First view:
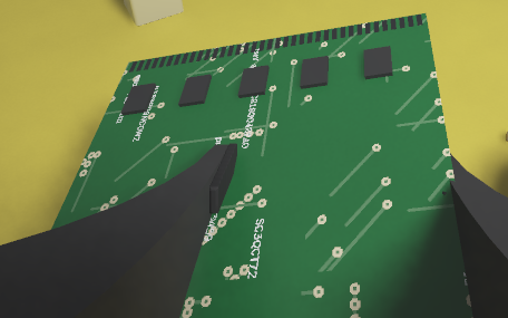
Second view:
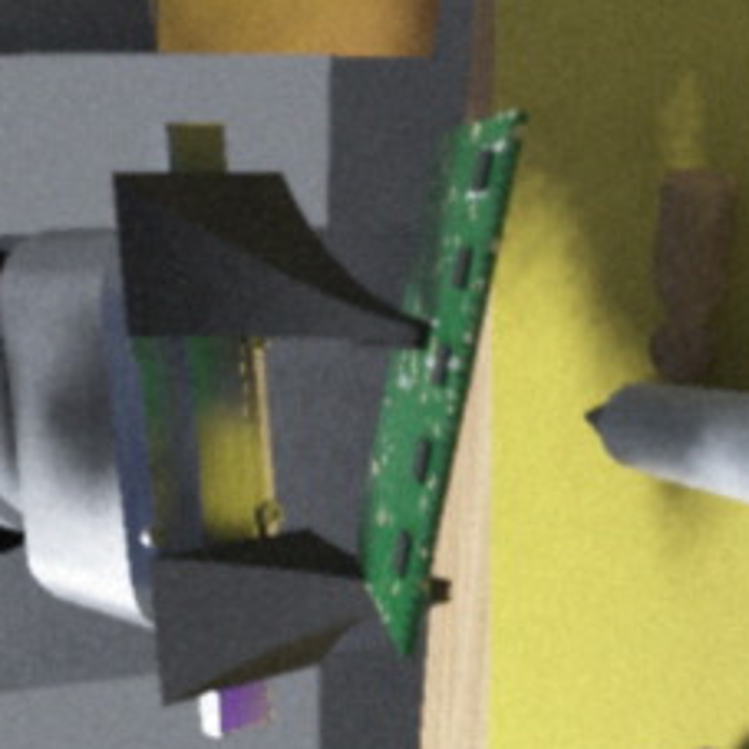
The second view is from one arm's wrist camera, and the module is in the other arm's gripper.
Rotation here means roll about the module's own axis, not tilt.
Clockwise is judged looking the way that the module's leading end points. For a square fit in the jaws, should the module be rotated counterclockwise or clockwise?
clockwise
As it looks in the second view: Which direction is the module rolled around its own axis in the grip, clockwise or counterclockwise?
clockwise
